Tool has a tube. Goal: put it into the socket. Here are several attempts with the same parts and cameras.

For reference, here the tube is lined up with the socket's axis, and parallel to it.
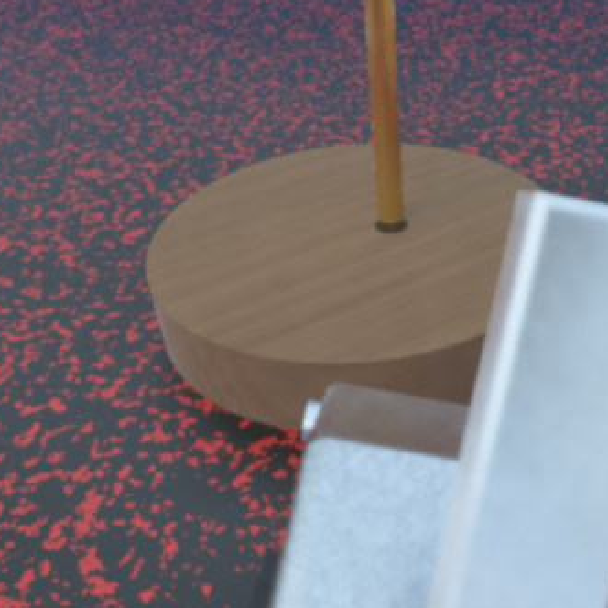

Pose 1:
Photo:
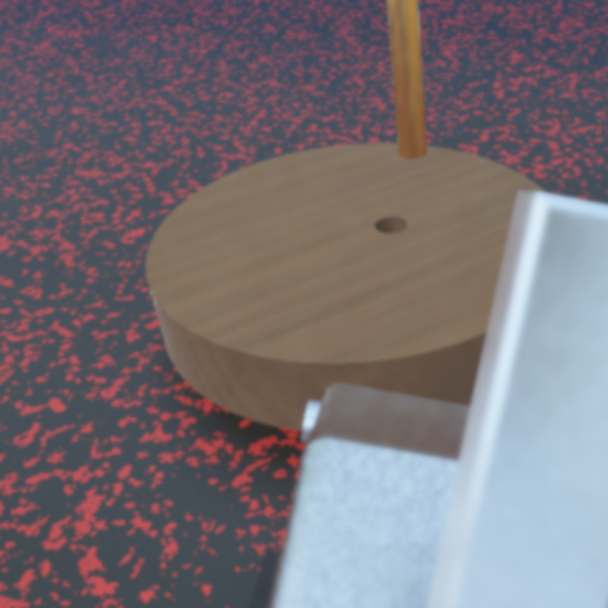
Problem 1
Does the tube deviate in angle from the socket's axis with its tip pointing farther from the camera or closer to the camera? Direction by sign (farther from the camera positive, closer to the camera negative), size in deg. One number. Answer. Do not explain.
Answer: -3

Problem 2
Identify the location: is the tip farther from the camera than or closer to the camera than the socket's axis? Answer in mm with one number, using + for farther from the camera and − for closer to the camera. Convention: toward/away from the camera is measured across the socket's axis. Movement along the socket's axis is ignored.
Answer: -11.7

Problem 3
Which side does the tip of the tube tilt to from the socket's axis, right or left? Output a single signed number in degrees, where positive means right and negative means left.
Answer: 2
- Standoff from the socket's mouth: 28.7 mm

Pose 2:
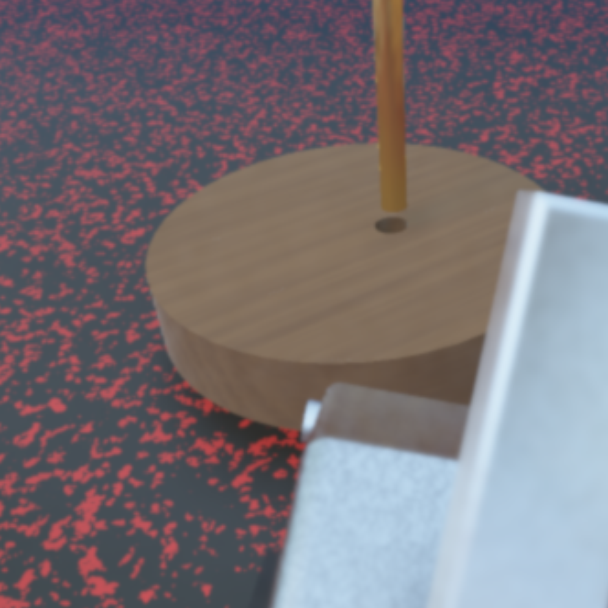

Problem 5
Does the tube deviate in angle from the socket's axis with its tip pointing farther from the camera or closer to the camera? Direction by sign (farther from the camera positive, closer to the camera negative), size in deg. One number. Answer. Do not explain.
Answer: 0

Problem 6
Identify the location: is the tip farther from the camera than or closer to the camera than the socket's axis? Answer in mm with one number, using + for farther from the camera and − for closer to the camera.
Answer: -2.2

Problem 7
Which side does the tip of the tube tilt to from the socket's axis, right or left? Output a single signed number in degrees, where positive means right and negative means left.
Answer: -1
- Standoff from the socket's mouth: 7.6 mm
